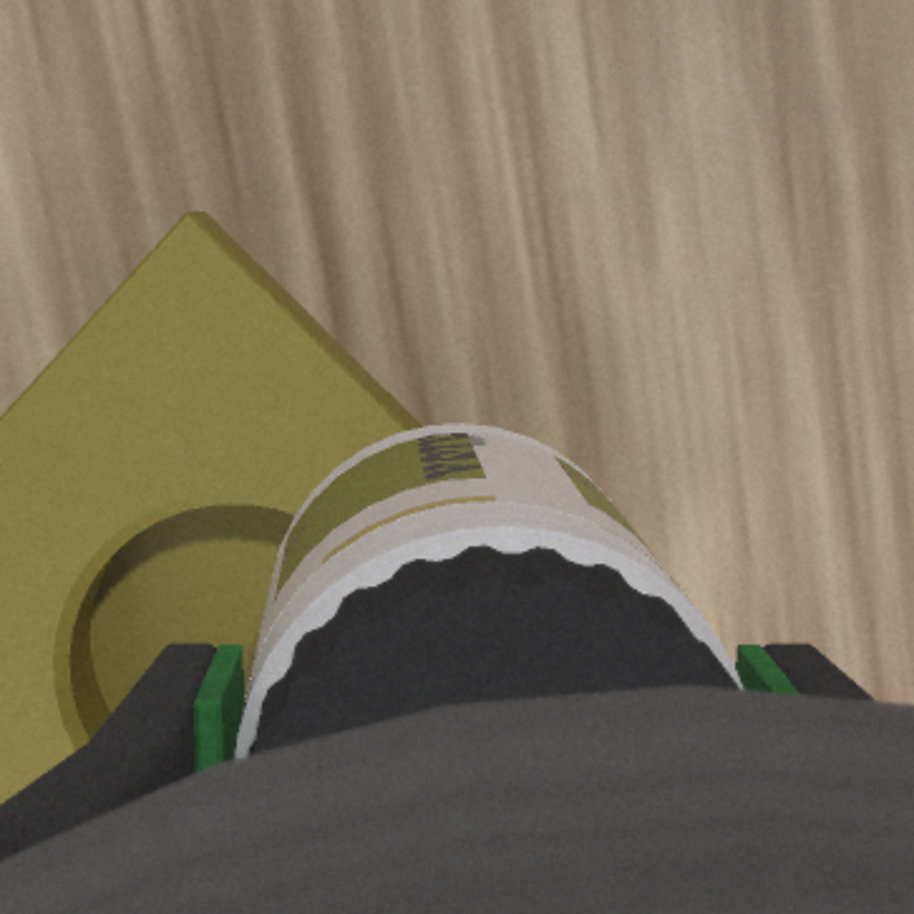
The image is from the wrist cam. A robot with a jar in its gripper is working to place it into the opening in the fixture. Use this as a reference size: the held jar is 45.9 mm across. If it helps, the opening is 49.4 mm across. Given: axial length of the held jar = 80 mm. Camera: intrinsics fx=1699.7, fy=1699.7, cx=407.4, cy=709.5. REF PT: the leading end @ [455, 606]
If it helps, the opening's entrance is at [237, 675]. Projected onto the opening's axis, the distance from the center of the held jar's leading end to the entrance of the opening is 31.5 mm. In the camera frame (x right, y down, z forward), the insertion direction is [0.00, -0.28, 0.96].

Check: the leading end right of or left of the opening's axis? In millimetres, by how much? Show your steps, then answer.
Leading end at [455, 606], opening at [237, 675]
Gap along the axis ≈ 31.5 mm
Pushed straight in, it lands at [449, 557]
Its miss has a component of 213.5 px right
Scale that way ≈ 6.97 px/mm
Offset = 213.5 / 6.97 = 30.6 mm
Answer: 30.6 mm right
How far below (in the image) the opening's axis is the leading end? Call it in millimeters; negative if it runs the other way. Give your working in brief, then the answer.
Leading end at [455, 606], opening at [237, 675]
Gap along the axis ≈ 31.5 mm
Pushed straight in, it lands at [449, 557]
Its miss has a component of 118.2 px up in the image
Scale that way ≈ 6.8 px/mm
Offset = 118.2 / 6.8 = 17.4 mm
Answer: -17.4
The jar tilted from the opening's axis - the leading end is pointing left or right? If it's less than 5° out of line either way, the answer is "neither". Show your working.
Leading end at [455, 606]
30 mm back along its center line: [470, 673]
If it were straight, that would be at [462, 669]
The difference has a component of 7.9 px right
At about 9.32 px/mm, that's 7.9 / 9.32 = 0.8 mm
Its rear end leans asin(0.8 / 30) = 2° that way, so its leading end points left
Answer: neither
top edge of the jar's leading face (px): [456, 438]
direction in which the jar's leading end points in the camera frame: [-0.03, -0.30, 0.96]
